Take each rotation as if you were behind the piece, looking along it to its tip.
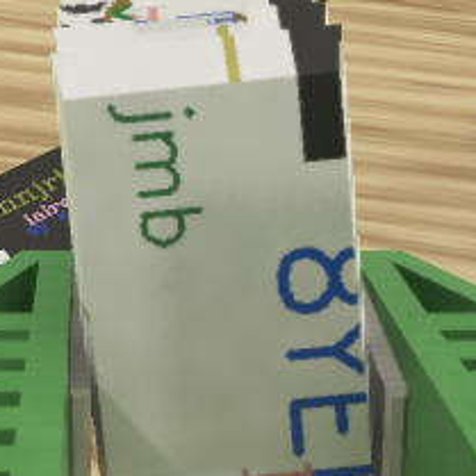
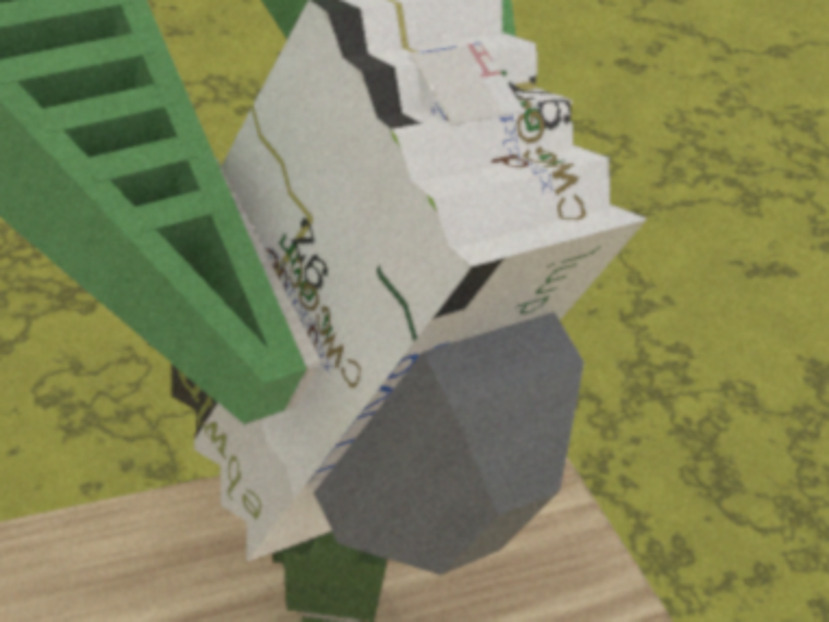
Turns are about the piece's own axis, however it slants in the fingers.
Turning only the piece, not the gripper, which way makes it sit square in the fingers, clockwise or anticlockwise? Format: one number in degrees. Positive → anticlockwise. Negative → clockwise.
-6
